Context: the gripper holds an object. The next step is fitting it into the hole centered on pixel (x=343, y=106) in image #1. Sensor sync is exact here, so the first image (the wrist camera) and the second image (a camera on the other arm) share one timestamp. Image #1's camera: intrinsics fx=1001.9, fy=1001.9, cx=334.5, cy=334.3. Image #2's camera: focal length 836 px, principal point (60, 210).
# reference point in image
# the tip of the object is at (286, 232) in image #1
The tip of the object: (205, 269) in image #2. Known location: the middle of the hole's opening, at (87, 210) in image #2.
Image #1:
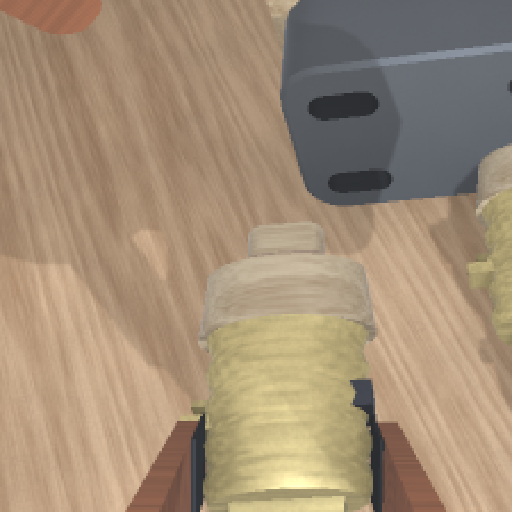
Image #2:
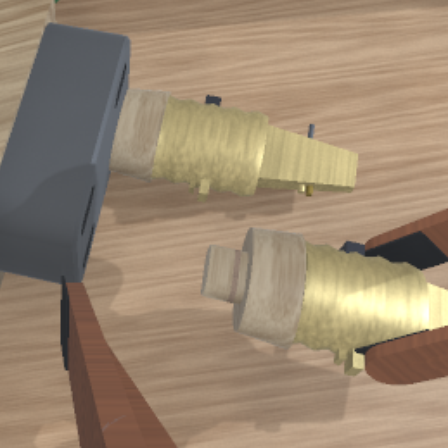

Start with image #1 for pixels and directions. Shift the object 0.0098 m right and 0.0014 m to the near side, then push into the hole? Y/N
No. Tilt the object's tail end 3° left and 6° to the near side, pivoting on its tip. Turn it 5° counterclockwise, as seen from its tail end. Then make that move, and push it straight in.
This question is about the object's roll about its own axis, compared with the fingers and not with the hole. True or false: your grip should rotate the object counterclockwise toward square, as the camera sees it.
False
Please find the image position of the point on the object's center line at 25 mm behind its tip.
(287, 354)
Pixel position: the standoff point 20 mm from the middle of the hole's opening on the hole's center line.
(341, 180)
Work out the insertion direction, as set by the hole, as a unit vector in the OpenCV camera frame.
[0.02, -0.83, 0.56]
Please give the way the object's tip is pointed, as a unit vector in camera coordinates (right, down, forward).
[-0.03, -0.89, 0.46]
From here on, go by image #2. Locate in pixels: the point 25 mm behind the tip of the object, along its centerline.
(305, 292)
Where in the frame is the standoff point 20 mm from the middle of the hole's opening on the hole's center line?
(164, 225)
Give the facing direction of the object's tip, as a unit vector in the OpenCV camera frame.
[-0.97, -0.23, 0.02]
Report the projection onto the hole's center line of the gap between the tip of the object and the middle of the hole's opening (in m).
0.0322
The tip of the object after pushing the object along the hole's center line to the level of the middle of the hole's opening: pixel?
(78, 242)
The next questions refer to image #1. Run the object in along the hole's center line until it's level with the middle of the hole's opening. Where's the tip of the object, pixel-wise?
(294, 109)
